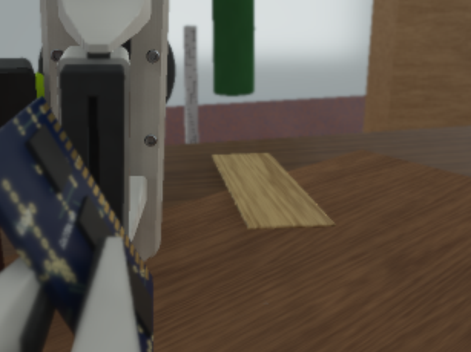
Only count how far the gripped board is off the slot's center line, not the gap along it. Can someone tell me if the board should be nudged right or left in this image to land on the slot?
It should be nudged left.
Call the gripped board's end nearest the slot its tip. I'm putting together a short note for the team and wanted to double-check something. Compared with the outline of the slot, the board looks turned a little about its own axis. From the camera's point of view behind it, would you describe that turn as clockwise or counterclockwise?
Counterclockwise
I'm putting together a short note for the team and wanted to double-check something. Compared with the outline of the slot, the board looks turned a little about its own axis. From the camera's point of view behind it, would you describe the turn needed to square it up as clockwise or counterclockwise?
Clockwise
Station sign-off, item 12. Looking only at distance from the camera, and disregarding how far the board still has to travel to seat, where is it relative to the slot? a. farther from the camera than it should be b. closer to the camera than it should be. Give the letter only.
b
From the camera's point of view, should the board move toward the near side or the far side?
Toward the far side.
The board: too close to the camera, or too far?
Too close
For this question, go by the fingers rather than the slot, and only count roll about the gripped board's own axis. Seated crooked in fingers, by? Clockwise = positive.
-29°
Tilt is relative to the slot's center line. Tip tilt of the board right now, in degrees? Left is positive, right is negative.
-5°
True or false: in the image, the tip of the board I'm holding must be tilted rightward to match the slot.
False
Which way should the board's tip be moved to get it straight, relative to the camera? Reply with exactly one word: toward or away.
toward
